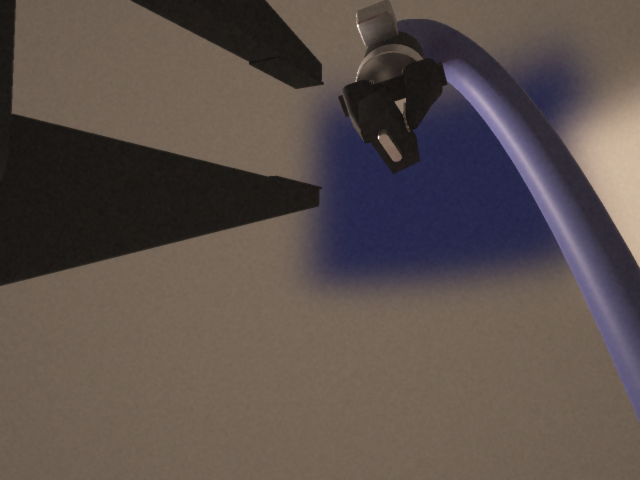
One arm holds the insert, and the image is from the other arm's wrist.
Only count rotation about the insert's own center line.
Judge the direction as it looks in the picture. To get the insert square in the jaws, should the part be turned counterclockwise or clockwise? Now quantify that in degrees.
Clockwise, 12 degrees
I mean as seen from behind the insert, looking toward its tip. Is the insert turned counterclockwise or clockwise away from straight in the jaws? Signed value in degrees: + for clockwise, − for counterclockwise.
12
